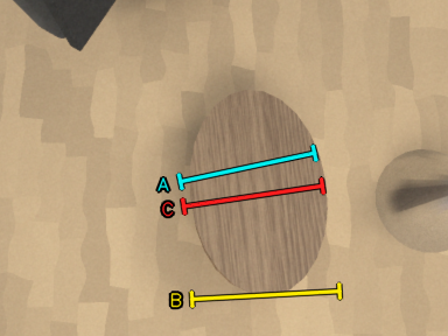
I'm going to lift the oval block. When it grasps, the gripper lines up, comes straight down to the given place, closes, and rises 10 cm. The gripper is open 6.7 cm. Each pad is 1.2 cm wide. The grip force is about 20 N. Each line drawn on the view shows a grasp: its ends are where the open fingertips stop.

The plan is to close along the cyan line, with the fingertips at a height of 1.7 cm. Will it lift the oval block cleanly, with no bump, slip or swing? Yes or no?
Yes
